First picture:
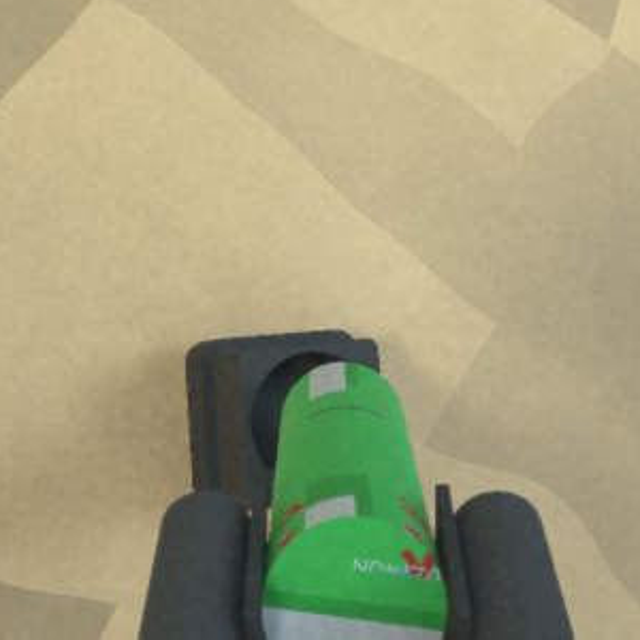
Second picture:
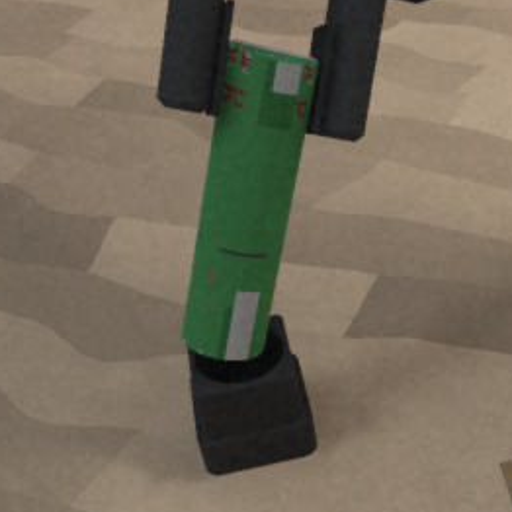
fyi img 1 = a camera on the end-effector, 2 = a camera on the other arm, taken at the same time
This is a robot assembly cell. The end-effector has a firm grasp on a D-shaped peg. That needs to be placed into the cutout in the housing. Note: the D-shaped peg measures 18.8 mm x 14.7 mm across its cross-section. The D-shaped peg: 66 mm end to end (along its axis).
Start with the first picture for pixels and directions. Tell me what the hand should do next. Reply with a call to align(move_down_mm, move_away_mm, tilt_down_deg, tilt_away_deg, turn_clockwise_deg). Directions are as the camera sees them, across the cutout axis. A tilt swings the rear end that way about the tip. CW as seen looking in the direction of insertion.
align(-0.3, -3.1, -16, 19, -10)
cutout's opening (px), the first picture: (315, 420)
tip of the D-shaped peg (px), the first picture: (343, 423)
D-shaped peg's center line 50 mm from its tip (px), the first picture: (350, 547)
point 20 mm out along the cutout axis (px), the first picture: (362, 422)
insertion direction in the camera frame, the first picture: [-0.33, 0.23, 0.91]
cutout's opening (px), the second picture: (239, 352)
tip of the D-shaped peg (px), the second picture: (222, 341)
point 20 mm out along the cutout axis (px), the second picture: (223, 286)
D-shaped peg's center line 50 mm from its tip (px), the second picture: (259, 130)
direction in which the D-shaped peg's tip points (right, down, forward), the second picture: [-0.24, 0.88, 0.41]
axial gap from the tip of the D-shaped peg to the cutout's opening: 3.9 mm
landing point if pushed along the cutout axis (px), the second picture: (225, 353)
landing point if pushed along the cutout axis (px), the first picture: (334, 423)
